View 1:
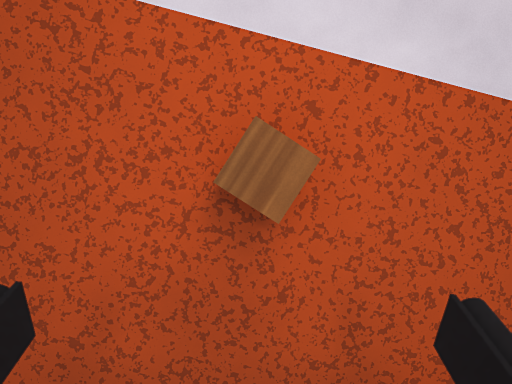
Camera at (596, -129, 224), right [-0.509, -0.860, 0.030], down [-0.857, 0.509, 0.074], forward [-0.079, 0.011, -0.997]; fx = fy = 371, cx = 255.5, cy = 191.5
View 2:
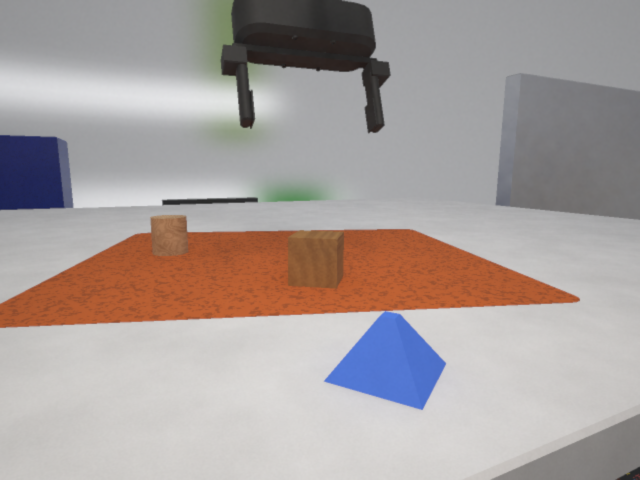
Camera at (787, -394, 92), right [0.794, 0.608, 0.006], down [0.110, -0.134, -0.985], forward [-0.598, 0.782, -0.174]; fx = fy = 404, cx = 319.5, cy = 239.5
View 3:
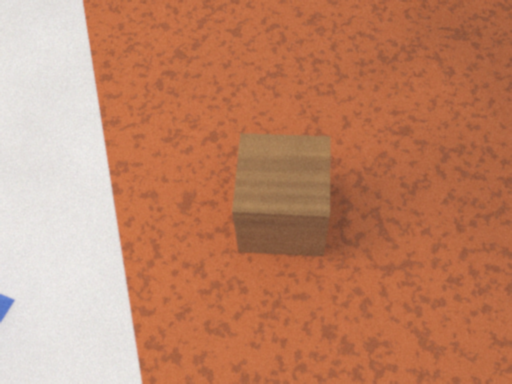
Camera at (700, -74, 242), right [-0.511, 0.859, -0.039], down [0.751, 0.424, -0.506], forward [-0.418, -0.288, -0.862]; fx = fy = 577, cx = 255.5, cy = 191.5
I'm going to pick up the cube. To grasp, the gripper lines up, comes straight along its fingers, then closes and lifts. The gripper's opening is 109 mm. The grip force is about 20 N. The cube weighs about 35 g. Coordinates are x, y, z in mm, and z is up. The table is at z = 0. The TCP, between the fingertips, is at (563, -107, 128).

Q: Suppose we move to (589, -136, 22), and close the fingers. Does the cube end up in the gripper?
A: Yes

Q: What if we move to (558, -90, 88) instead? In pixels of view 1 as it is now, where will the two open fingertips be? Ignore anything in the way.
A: (61, 301) and (353, 310)
